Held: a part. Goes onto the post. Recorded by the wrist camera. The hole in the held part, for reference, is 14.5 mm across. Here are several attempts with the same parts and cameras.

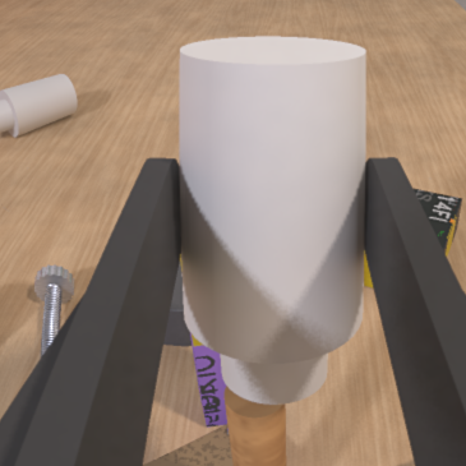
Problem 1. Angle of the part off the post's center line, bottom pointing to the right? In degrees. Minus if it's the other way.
-1

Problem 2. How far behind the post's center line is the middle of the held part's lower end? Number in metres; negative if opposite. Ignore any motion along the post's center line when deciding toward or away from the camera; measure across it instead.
-0.002

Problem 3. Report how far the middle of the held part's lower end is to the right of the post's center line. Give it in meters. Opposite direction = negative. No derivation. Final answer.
0.005

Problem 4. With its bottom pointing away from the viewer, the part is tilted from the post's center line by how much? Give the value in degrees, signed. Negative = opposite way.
-10

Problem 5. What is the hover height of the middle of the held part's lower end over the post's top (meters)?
0.011 m

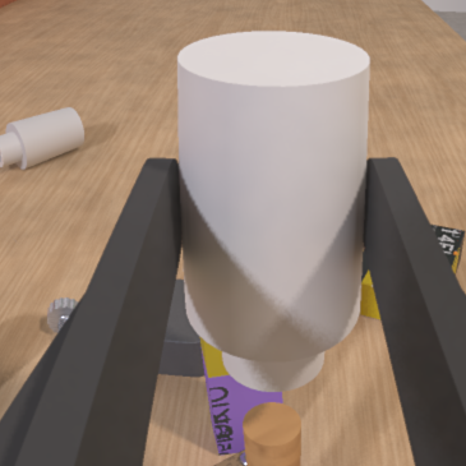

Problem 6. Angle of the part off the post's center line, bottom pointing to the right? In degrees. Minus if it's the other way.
-1

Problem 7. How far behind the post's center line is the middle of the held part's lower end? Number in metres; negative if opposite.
0.003

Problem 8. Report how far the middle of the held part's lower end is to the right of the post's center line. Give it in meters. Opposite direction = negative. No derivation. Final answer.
0.001

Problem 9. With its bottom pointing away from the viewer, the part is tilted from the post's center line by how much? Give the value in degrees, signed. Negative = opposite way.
0

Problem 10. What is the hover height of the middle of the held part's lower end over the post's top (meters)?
0.021 m

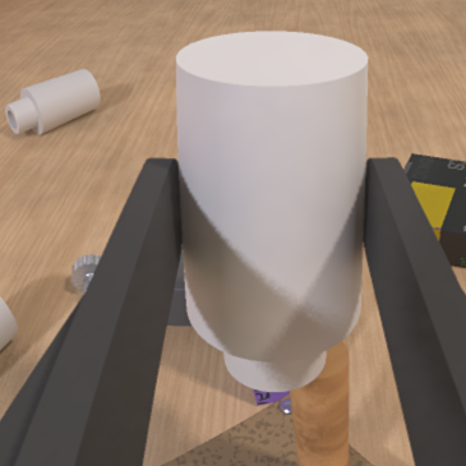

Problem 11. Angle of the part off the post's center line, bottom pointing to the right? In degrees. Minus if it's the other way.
-4

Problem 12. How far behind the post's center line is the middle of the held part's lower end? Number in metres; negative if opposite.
0.000

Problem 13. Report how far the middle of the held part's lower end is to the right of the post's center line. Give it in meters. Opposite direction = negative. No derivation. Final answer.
-0.010

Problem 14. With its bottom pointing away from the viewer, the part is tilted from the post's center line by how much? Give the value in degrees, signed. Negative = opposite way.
-3

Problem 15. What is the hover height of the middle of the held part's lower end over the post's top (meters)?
0.001 m

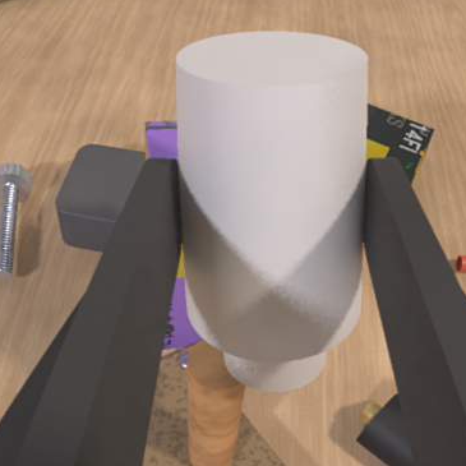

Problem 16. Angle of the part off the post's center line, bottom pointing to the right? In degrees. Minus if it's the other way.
9

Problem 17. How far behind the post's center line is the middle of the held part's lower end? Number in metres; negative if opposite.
0.002

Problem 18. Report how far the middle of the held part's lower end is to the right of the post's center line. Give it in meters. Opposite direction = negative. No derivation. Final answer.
0.012

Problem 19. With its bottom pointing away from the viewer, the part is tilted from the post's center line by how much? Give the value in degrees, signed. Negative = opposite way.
-15

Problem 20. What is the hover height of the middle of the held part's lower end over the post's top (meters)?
0.004 m

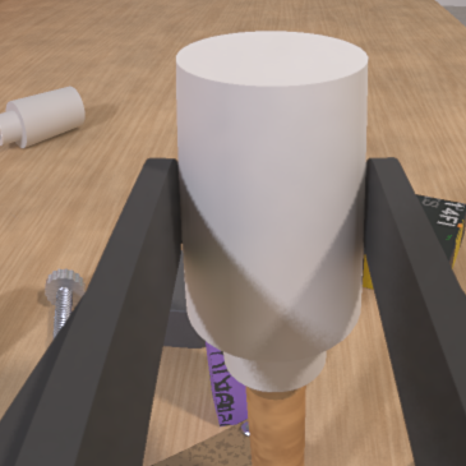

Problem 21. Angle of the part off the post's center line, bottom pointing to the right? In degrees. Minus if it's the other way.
0

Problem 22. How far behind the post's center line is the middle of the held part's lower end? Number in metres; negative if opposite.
0.000

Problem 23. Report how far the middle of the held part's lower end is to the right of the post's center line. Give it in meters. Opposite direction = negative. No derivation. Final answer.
0.000

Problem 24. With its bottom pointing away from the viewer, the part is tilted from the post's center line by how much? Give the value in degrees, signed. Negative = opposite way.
0

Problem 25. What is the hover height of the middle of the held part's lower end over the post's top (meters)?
0.007 m

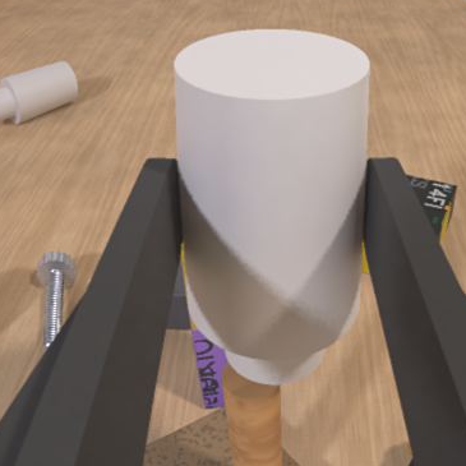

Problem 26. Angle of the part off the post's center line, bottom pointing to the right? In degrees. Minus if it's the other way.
0

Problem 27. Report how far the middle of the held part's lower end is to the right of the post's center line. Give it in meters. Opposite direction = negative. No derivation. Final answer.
0.006

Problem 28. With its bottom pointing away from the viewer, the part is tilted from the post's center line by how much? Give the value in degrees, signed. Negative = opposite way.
0

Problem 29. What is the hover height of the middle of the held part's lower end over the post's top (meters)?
0.011 m

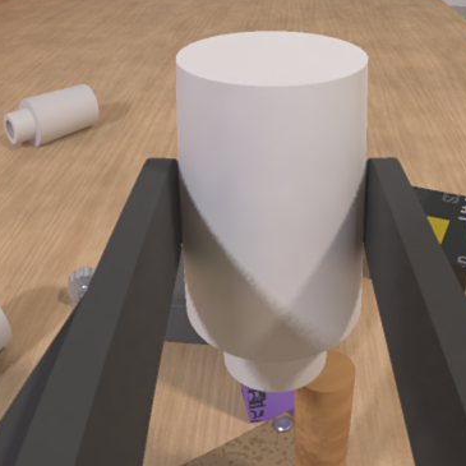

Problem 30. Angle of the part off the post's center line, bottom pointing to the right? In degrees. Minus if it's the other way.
0

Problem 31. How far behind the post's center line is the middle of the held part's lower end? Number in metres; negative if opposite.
-0.001

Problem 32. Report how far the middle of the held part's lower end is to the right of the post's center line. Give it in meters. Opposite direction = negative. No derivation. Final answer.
-0.011

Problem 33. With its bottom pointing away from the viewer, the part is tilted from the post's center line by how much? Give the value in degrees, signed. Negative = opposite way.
0

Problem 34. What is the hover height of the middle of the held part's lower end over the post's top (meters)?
0.006 m

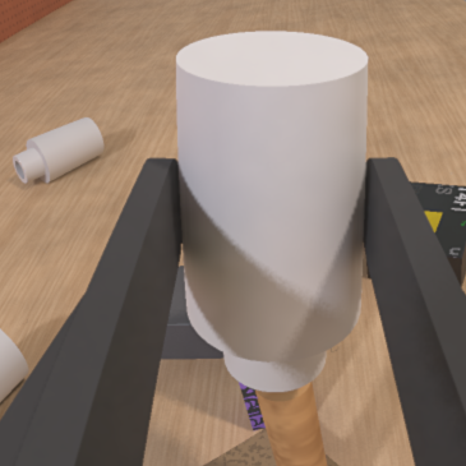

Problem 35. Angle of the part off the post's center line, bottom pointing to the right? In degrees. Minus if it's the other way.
-7

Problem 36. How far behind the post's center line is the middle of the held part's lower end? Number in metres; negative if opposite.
-0.005

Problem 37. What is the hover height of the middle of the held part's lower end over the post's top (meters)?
0.014 m
